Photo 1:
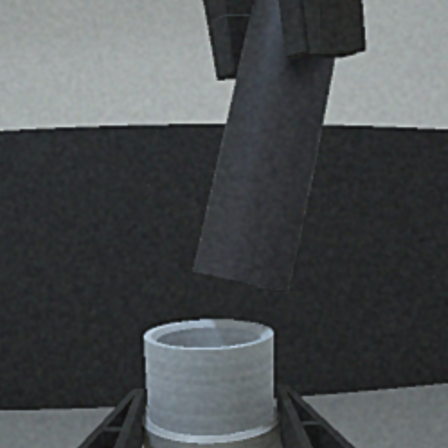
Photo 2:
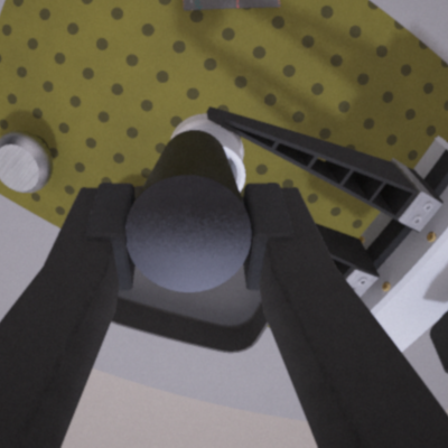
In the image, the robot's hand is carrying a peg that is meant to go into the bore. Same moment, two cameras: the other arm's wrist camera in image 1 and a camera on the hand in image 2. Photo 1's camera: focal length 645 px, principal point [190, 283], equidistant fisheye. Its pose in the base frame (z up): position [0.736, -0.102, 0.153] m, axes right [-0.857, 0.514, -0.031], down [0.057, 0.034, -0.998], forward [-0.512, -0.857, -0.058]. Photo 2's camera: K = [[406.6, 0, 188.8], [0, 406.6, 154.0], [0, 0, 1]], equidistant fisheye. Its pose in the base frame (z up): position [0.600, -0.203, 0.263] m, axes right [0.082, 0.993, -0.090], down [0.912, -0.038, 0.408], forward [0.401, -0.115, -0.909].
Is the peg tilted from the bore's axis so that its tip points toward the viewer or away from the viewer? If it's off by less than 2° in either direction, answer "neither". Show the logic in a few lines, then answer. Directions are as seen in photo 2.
Tip at [194, 162]
50 mm back along its center line: [190, 209]
If it were straight, that would be at [195, 269]
The difference has a component of 53.5 px toward the viewer
At about 3.67 px/mm, that's 53.5 / 3.67 = 14.6 mm
Its back end leans asin(14.6 / 50) = 17° that way, so its tip points away from the viewer
Answer: Away
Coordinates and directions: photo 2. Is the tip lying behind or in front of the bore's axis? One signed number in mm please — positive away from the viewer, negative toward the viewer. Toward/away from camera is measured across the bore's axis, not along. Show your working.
Photo 2: tip at [194, 162], bore at [208, 177]
Photo 1: tip at [240, 282], bore at [208, 333]
Let g be the gap along the axis, d the offset away from photo 2's camera, and s the offset to the right in photo 2
s ≈ -4.4 mm
In photo 2 it looks -5.1 mm out along the axis: 0.5 g + 0.86 d + 0.03 s = -5.1
In photo 1 it looks 10.9 mm out along the axis: 0.97 g - 0.12 d - 0.2 s = 10.9
Solving: g = 9.0 mm, d = -11.0 mm
Answer: -11.0
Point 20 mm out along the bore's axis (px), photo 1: [205, 236]
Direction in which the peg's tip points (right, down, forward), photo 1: [-0.22, 0.98, 0.00]
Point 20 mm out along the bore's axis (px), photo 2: [210, 209]
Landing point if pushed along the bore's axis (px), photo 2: [194, 150]
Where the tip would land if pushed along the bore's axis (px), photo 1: [241, 322]
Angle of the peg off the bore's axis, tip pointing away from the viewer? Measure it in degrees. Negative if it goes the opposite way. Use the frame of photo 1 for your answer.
-9
